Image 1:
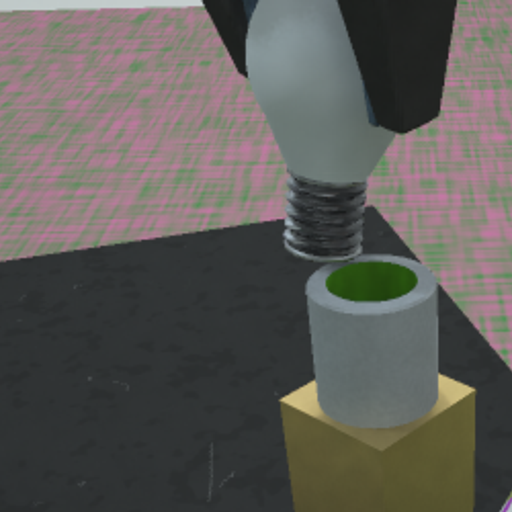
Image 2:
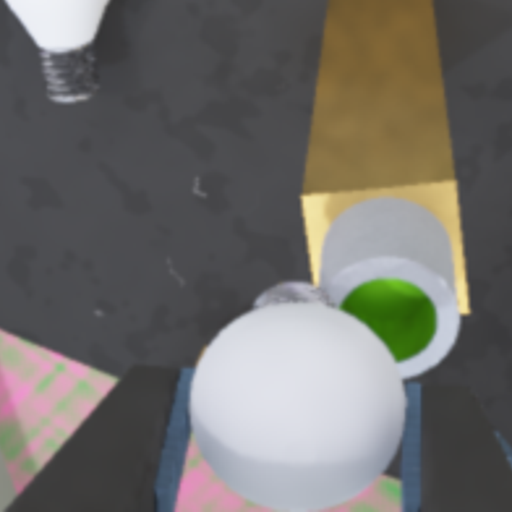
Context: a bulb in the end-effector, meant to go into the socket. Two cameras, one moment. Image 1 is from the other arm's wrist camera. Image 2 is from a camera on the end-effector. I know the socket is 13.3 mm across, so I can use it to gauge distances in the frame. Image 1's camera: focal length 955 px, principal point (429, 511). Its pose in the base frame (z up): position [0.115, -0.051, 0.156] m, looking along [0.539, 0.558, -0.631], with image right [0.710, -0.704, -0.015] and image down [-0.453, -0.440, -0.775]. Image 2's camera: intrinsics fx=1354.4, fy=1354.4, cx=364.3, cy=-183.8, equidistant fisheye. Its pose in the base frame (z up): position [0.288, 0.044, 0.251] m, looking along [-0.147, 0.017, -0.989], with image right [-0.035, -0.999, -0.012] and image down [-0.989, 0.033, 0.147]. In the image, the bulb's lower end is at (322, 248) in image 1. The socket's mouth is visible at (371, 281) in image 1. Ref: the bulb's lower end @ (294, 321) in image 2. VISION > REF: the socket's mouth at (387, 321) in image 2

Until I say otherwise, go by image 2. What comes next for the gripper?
Tilt the bulb's rear end 4 degrees left and 8 degrees to the far side, pivoting on its leading end. Move the bulb 12.0 mm right. Then guide it straight in.
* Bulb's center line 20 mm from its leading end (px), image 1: (332, 110)
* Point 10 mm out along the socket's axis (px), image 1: (367, 213)
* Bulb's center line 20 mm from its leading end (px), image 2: (296, 383)
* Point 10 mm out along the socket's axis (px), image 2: (387, 360)
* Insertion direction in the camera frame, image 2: [0.01, -0.15, 0.99]
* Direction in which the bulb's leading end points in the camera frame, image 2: [-0.06, -0.01, 1.00]
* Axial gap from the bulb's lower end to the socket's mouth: 1.0 mm
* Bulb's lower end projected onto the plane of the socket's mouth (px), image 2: (295, 317)
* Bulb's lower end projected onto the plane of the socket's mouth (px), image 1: (322, 255)
